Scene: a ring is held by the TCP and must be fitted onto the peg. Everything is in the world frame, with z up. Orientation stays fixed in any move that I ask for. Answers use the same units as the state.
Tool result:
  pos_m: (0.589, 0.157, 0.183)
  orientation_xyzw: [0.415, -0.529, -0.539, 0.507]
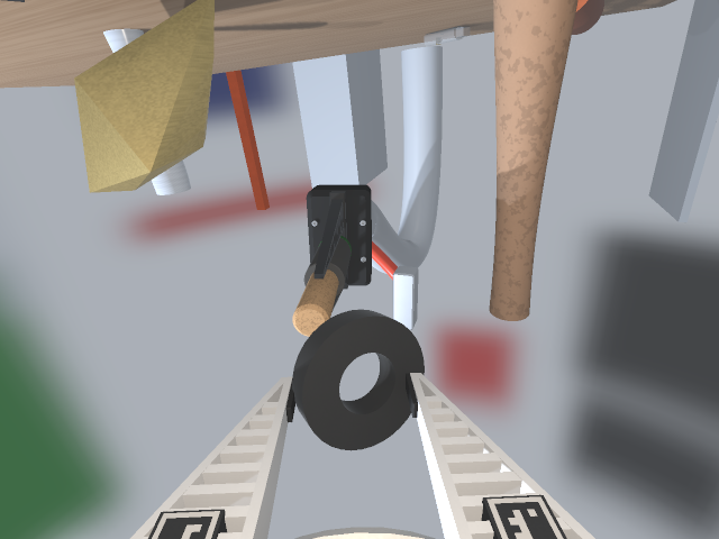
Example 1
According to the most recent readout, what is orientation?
[0.415, -0.529, -0.539, 0.507]

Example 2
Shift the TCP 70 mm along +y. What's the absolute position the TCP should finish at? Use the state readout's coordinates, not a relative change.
(0.589, 0.227, 0.183)
